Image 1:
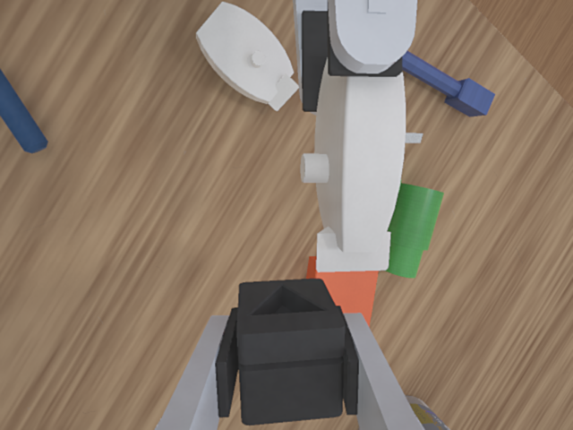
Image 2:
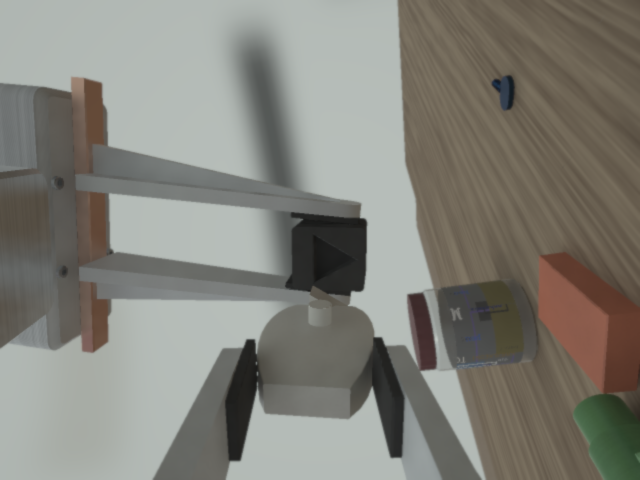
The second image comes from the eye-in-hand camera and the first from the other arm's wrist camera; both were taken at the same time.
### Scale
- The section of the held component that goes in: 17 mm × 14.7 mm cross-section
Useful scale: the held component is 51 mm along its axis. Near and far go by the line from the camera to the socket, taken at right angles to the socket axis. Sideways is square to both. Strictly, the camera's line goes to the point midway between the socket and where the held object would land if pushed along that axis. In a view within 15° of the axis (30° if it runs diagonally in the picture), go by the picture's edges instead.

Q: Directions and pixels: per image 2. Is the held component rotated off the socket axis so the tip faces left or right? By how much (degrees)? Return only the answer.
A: 2° left
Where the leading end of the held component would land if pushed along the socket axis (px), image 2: (330, 300)
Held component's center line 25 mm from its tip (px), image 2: (319, 343)
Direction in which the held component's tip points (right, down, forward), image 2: [0.11, -0.23, 0.97]
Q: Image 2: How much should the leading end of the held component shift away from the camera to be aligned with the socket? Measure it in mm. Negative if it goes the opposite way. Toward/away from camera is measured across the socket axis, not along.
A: -13.9
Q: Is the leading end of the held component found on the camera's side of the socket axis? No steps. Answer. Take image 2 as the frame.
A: No
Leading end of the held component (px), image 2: (327, 308)
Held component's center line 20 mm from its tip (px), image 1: (350, 182)
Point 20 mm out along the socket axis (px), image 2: (319, 276)
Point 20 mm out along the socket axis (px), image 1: (284, 222)
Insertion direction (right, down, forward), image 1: [0.01, 0.97, 0.24]
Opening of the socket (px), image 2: (327, 259)
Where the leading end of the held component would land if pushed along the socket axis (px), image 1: (345, 296)
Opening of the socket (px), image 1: (285, 301)
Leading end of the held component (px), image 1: (346, 264)
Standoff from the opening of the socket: 8.5 mm
